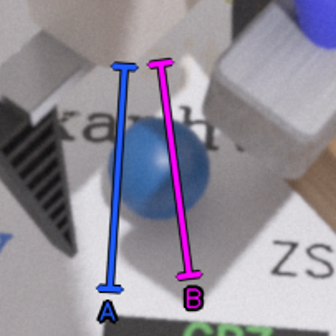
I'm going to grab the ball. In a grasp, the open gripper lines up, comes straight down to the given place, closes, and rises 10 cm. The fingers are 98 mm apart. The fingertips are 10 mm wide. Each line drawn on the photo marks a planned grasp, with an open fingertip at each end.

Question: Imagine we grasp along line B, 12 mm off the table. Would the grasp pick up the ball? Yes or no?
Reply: Yes
